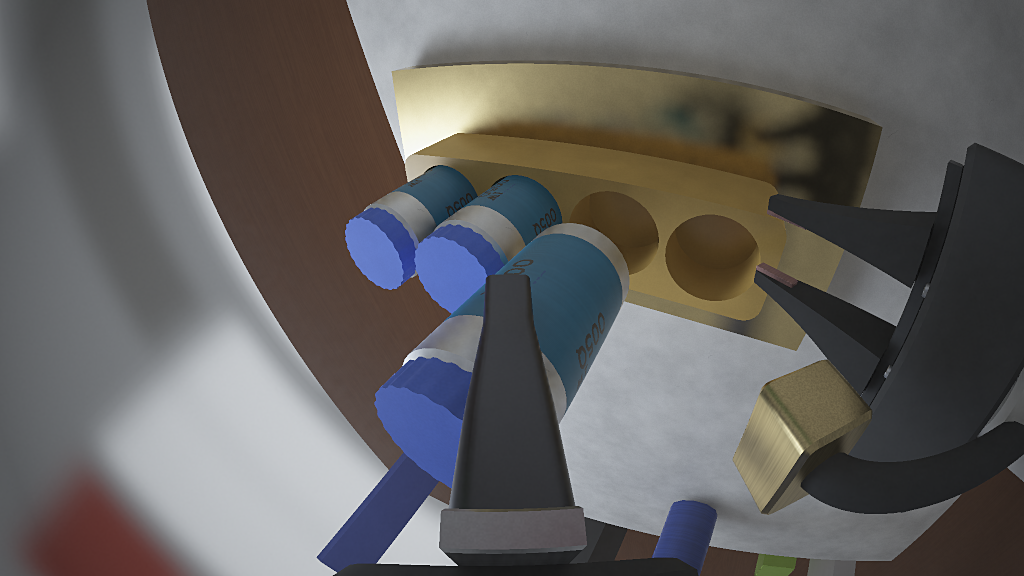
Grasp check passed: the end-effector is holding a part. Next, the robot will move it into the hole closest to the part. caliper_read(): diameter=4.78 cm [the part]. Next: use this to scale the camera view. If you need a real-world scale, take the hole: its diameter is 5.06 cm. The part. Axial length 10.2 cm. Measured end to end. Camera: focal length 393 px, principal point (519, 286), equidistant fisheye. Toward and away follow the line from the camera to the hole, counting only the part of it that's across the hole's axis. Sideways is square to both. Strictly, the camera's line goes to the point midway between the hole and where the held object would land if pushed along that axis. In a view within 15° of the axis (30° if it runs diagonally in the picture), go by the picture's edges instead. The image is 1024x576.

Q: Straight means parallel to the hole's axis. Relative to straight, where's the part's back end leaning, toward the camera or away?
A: It's leaning toward the camera.
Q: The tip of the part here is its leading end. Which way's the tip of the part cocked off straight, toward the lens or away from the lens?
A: Away
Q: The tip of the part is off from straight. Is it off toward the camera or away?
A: away
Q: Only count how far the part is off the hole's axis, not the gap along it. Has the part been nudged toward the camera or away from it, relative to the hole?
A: Toward it
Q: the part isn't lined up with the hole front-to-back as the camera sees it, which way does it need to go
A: back, away from the camera
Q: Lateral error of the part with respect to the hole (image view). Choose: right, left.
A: Left
